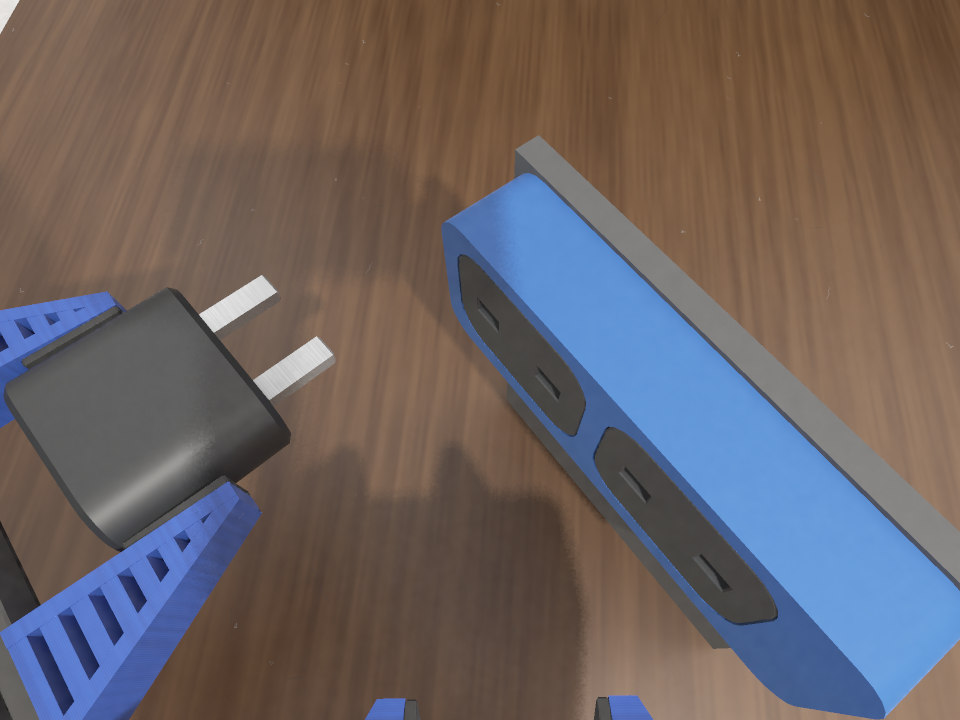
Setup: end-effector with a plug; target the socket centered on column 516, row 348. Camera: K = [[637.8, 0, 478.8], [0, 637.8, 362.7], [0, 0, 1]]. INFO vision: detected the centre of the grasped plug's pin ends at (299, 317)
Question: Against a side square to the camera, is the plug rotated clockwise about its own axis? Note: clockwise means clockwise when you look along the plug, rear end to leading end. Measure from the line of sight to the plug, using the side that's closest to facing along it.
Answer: no
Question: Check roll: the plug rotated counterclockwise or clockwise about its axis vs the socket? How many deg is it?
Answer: clockwise, 2.0°
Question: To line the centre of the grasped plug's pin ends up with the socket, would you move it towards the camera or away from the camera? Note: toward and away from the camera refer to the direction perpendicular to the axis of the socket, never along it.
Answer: towards
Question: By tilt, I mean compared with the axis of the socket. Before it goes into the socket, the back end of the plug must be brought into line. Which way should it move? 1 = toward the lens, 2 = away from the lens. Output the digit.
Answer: 2
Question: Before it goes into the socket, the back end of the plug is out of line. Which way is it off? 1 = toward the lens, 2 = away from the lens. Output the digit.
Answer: 1
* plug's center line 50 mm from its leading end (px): (101, 449)
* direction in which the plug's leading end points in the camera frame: [0.74, -0.58, 0.34]
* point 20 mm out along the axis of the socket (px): (446, 397)
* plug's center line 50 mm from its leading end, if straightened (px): (101, 439)
